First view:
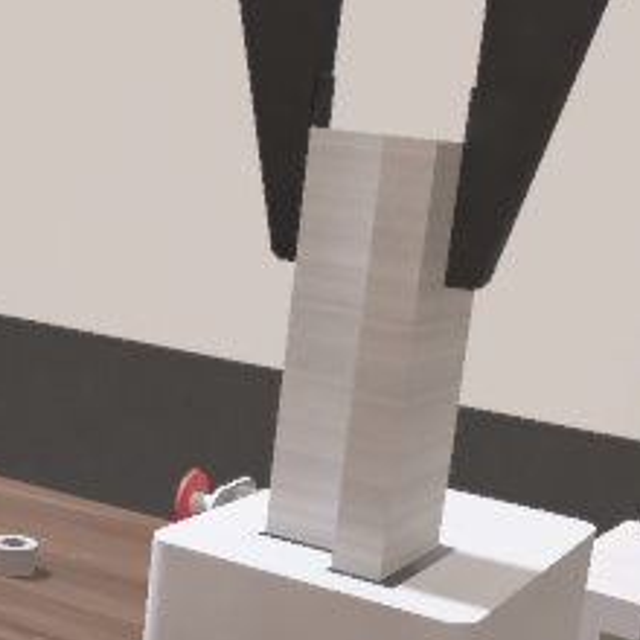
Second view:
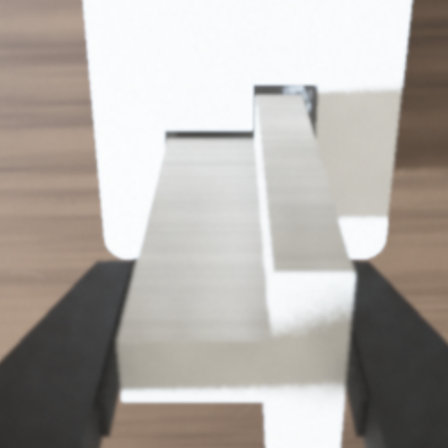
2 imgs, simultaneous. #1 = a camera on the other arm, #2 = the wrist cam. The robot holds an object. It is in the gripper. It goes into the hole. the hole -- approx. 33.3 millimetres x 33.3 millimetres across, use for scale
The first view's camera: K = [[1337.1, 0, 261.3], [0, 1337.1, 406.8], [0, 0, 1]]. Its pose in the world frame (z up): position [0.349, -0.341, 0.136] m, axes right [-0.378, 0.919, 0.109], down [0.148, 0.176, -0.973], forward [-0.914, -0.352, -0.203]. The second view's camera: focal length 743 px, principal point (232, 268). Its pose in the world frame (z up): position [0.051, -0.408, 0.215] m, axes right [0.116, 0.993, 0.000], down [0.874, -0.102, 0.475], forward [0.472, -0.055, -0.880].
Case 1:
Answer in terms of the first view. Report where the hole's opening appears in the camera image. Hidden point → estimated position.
(348, 546)

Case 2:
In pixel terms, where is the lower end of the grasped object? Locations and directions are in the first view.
(341, 544)

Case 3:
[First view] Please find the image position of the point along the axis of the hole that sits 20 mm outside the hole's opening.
(361, 447)

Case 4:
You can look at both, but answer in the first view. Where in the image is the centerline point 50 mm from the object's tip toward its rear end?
(373, 290)

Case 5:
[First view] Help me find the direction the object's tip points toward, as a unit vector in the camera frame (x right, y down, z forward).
[-0.11, 0.97, 0.20]

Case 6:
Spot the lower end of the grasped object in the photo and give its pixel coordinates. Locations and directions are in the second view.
(233, 159)

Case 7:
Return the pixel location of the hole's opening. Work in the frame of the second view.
(239, 159)

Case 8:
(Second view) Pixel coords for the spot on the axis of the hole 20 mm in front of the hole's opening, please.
(240, 194)

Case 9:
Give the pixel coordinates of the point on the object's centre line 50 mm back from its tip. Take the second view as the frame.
(233, 266)

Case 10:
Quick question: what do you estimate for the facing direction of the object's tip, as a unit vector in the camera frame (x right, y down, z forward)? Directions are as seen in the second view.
[0.00, -0.48, 0.88]

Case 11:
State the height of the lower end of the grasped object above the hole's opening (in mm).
0.2 mm

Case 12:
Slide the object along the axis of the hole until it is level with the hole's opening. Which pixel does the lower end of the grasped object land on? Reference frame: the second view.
(233, 159)

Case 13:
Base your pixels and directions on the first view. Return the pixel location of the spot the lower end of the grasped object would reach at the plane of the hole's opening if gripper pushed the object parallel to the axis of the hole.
(341, 545)

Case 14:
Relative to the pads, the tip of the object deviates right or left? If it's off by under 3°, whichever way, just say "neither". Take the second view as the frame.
neither

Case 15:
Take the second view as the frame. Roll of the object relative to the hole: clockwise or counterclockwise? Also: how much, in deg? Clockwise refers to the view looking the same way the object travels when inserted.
0°

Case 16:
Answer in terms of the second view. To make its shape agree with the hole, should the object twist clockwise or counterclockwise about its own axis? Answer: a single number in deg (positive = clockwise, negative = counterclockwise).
0

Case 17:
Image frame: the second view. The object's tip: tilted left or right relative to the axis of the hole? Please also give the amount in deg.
0°

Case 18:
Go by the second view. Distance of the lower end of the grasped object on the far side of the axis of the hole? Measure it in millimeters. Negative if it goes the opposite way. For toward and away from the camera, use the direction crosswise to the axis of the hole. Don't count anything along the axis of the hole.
0.0

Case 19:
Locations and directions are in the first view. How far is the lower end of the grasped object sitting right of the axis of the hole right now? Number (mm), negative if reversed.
-1.4
